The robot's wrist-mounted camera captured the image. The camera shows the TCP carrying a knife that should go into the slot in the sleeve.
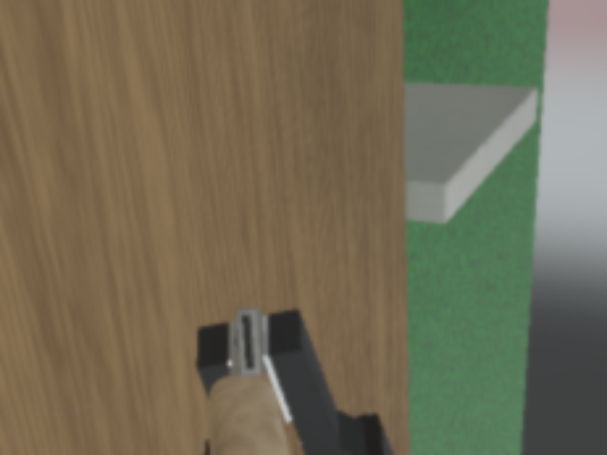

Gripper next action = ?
Swing the knife's tail end 9° left and 20° up in the image, pivoting on its tip. Turn it 6° counterclockwise, as seen from its tail end. Shift the knife 0.34 cm right and 0.53 cm up in the image. Then push it straight in.
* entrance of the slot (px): (248, 341)
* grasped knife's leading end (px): (231, 360)
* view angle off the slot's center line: 5°
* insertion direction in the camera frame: [0.16, -0.01, 0.99]
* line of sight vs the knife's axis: 20°
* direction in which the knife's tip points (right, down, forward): [0.00, -0.35, 0.94]
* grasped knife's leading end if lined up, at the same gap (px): (244, 340)
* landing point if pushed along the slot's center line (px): (236, 360)
